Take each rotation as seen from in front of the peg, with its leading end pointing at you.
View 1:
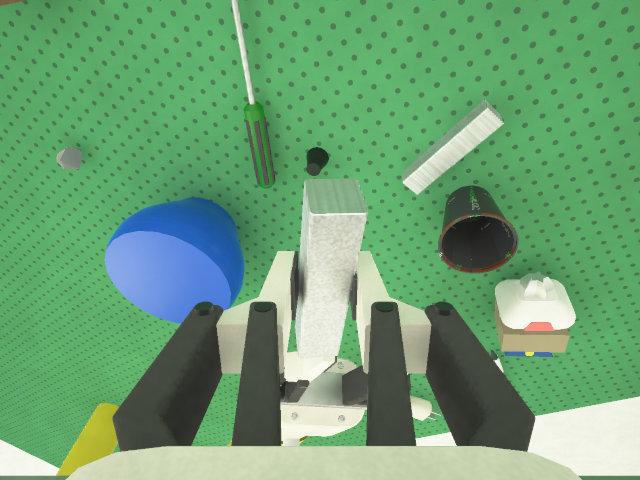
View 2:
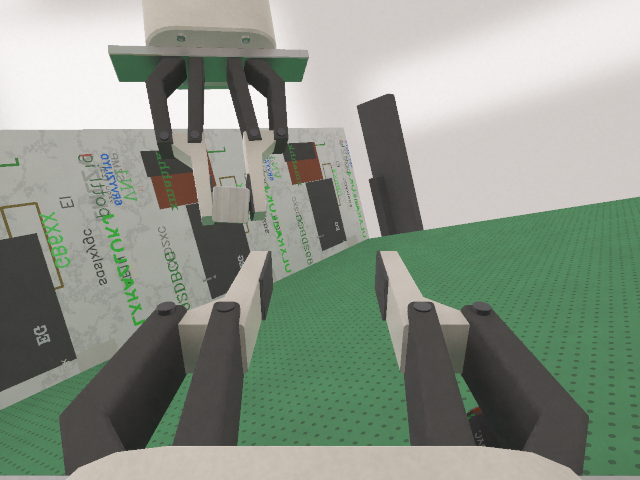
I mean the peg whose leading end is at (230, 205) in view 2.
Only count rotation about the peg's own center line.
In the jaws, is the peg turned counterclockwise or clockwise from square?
clockwise
